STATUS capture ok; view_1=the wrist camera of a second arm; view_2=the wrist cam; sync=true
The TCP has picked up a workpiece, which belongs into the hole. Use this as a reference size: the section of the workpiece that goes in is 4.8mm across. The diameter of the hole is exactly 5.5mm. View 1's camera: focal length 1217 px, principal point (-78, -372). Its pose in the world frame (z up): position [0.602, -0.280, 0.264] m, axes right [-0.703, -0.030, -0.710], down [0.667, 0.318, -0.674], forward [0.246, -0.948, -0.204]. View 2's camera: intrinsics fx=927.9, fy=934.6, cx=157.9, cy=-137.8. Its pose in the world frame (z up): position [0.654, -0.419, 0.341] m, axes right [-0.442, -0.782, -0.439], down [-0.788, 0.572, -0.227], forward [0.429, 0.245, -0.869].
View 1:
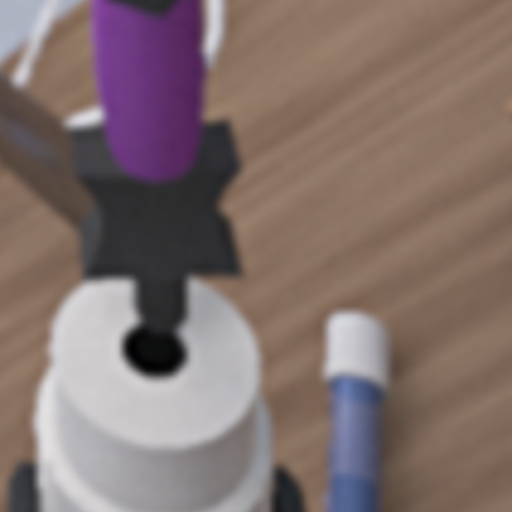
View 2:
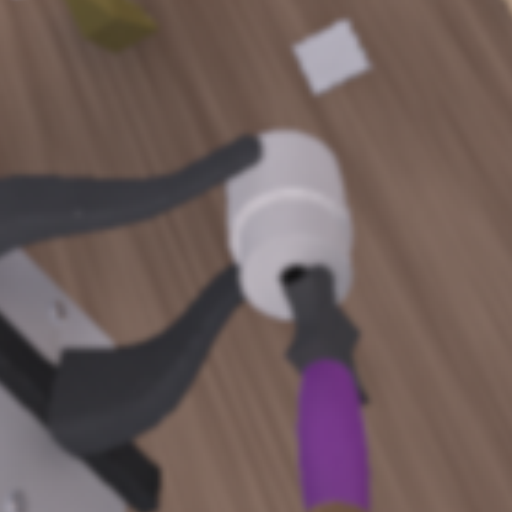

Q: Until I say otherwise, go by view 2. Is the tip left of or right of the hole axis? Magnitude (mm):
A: 4 mm right
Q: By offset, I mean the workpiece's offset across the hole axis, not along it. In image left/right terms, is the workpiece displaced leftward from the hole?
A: No
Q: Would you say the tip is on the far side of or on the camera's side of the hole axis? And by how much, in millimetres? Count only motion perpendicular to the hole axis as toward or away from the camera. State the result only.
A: 1 mm to the camera's side
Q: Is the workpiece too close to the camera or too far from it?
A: Too close
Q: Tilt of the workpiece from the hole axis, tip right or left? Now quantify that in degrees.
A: 4° right
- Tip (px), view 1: (161, 310)
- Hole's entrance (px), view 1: (153, 350)
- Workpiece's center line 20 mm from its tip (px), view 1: (153, 138)
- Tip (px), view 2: (319, 275)
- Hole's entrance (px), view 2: (296, 277)
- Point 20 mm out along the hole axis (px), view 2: (312, 388)
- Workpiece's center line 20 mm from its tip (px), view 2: (327, 385)
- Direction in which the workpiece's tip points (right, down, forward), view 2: [0.10, -0.36, 0.93]
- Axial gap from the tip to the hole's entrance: 1 mm
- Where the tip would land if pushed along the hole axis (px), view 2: (318, 272)
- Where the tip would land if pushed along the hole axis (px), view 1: (161, 315)
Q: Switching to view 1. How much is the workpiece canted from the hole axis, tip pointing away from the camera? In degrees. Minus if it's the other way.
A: 3
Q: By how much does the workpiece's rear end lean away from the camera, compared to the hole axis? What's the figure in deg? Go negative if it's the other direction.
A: -3
